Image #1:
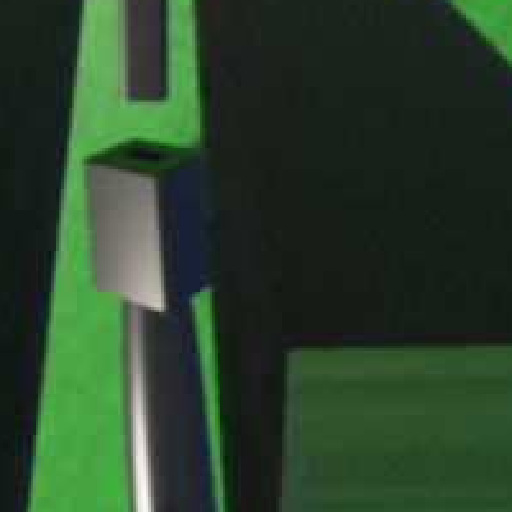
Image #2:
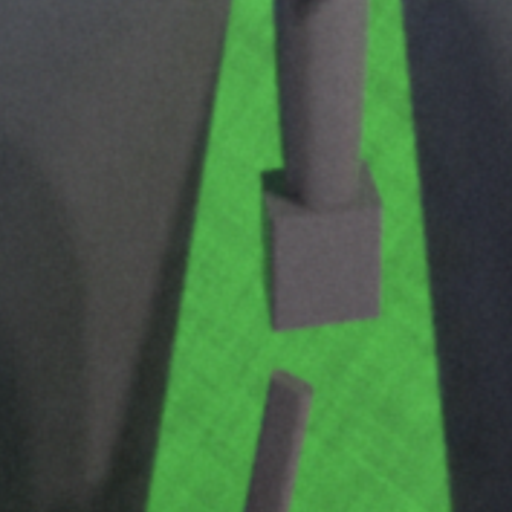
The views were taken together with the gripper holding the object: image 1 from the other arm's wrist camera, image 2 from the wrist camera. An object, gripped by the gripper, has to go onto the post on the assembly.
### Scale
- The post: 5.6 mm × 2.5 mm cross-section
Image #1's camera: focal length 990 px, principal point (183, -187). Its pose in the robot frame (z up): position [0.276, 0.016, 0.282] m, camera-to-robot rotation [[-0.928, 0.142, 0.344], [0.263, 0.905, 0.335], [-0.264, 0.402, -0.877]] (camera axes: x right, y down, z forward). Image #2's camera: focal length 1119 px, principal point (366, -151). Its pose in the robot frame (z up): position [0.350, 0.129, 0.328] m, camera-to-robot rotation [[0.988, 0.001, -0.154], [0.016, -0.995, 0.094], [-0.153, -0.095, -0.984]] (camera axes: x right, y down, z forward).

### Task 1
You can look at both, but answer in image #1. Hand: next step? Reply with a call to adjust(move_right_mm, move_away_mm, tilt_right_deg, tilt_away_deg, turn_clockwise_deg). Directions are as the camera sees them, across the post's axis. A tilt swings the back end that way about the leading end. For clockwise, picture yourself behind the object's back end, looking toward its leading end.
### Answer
adjust(-0.1, -3.0, -4, 13, 42)
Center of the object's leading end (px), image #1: (145, 154)
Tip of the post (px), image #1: (143, 97)
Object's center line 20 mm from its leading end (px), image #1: (158, 327)
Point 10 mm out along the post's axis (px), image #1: (144, 177)
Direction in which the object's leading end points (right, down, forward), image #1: [-0.08, -1.00, 0.02]
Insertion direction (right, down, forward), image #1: [0.00, -0.98, -0.21]
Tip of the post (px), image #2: (292, 381)
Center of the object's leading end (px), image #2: (320, 299)
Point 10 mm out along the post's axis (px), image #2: (308, 301)
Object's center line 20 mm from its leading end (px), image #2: (320, 146)
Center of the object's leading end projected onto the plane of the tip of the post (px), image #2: (305, 369)
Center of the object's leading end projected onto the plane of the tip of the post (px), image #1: (144, 84)
